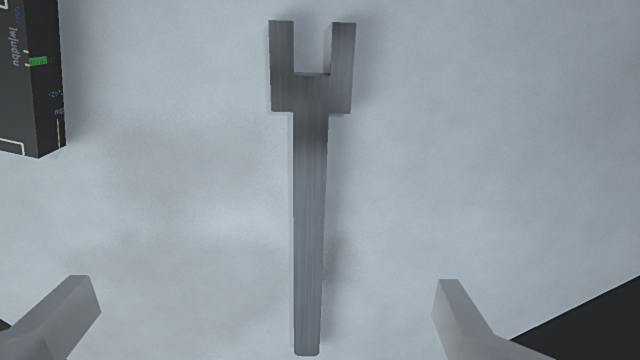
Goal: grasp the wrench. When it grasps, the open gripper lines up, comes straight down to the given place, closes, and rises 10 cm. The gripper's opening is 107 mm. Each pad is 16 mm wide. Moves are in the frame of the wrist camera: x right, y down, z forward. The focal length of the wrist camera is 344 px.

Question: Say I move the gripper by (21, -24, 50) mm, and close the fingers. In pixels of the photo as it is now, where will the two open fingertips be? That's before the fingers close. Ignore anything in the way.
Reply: (211, 207) and (443, 210)

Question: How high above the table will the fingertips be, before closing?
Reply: 21 mm

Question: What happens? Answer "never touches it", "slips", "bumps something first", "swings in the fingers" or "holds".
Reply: never touches it
